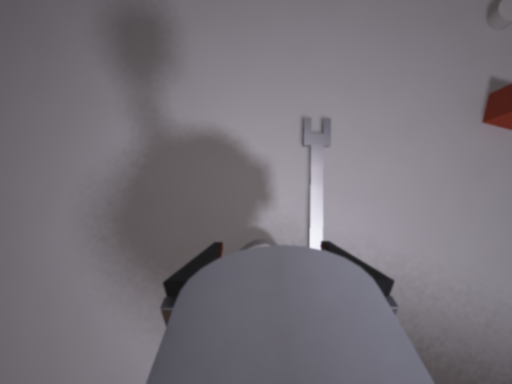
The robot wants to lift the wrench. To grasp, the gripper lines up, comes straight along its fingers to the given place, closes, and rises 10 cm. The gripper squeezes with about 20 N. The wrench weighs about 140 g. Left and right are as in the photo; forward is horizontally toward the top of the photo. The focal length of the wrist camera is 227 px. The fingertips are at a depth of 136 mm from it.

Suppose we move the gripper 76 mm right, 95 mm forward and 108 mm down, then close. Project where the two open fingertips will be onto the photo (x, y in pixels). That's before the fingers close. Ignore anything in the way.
(308, 139) and (362, 138)

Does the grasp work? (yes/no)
no
